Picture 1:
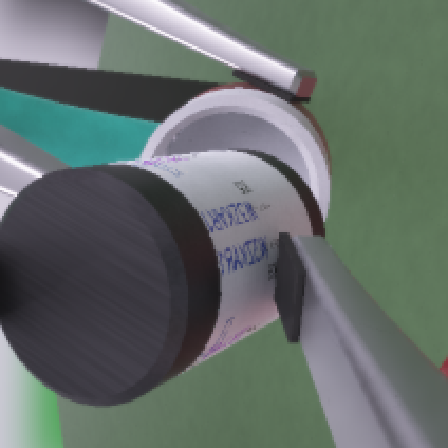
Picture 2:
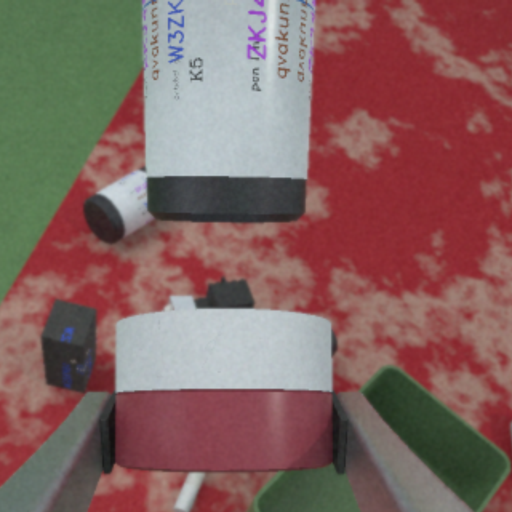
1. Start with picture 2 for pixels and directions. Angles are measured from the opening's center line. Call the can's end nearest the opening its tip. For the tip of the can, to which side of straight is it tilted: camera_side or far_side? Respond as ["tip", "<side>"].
["tip", "far_side"]
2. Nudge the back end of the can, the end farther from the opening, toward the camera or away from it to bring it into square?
Away from it
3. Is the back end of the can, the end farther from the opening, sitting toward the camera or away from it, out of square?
Toward the camera
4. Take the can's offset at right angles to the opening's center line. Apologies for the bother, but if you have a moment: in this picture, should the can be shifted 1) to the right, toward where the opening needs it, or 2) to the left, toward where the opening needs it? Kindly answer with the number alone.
2
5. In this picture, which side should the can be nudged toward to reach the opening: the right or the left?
It should be nudged toward the left.
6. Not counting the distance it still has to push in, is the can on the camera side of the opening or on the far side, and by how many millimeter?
On the far side, 7.6 mm.
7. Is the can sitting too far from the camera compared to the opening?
Yes
